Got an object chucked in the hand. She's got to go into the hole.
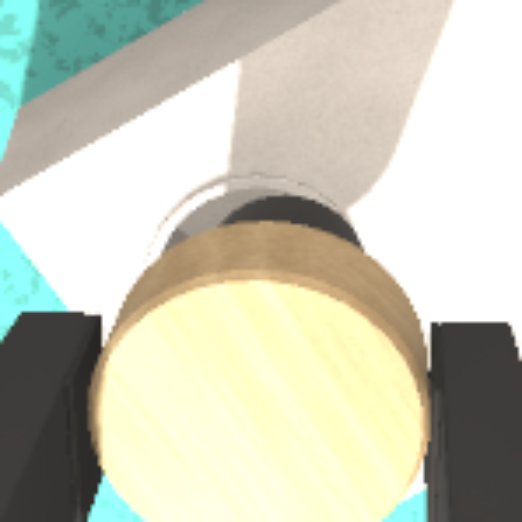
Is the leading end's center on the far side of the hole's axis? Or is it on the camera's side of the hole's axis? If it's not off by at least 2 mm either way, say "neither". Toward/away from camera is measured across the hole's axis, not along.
Camera's side
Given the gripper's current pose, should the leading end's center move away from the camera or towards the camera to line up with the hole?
Away
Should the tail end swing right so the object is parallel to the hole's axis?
Yes
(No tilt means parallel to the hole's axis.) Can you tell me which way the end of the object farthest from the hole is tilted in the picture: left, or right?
Left
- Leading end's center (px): (286, 269)
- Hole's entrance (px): (254, 275)
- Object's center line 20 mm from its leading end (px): (274, 335)
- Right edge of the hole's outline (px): (348, 257)
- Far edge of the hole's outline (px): (269, 357)
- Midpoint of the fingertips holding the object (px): (267, 390)
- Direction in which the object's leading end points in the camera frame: [-0.01, -0.34, 0.94]
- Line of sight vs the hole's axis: 28°
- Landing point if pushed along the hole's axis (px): (281, 244)
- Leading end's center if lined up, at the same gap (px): (258, 301)
